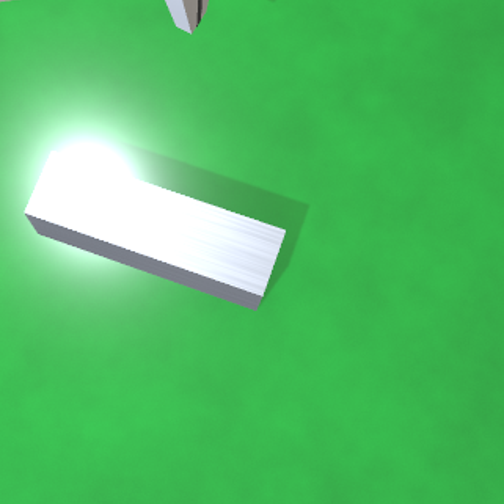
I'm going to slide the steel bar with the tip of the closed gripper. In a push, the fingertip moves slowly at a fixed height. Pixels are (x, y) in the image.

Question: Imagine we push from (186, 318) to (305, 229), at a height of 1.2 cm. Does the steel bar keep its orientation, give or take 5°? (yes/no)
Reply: no
